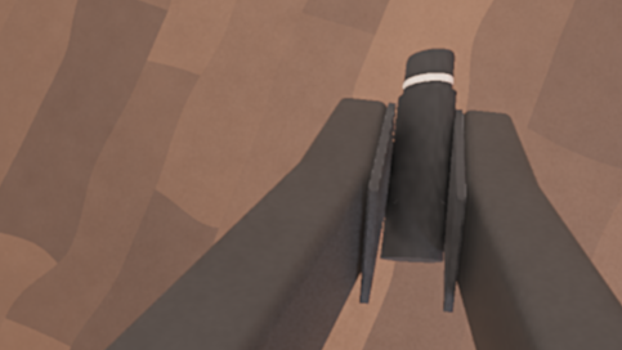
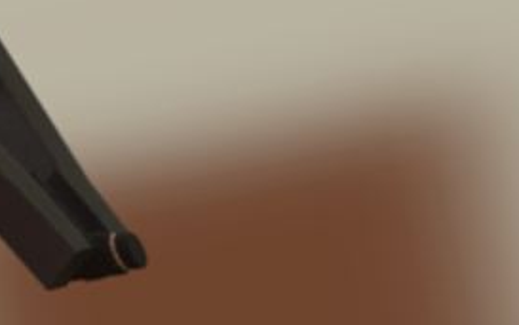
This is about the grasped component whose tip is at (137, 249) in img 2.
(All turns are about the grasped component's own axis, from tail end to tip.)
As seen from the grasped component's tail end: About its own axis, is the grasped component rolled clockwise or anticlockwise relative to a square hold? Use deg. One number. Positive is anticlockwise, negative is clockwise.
-32
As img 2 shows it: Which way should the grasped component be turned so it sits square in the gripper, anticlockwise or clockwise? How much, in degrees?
Clockwise, 32°
